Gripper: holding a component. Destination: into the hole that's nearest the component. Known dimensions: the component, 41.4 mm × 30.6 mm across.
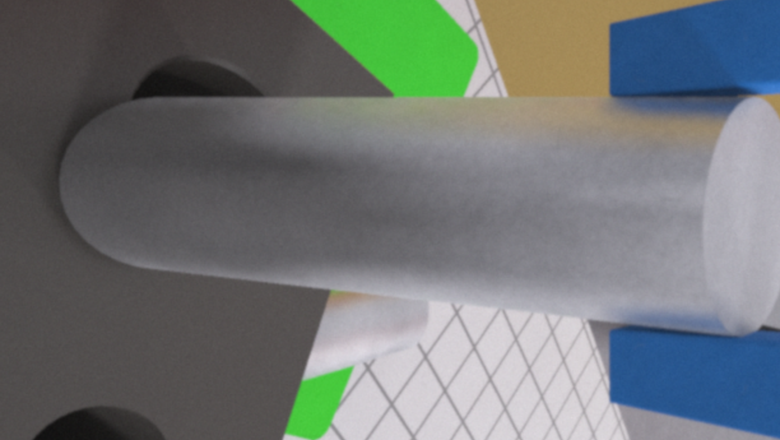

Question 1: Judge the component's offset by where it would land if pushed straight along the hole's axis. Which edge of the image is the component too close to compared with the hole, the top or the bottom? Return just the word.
bottom

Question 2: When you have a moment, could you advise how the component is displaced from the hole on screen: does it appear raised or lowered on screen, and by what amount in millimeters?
Lowered, 6 mm

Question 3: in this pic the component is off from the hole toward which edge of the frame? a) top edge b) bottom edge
b

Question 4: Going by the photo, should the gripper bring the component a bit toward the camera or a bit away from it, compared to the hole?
A bit away from the camera, 14 mm.

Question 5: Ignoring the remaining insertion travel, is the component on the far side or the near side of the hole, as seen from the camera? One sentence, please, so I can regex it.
It is on the near side.

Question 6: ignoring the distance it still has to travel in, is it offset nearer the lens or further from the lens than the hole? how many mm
nearer the lens, 14 mm

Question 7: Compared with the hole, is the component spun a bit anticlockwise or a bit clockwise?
anticlockwise

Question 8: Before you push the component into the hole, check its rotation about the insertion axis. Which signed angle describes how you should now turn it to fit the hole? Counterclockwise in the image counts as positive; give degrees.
-23°

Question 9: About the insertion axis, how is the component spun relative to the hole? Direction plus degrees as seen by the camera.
CCW 23°
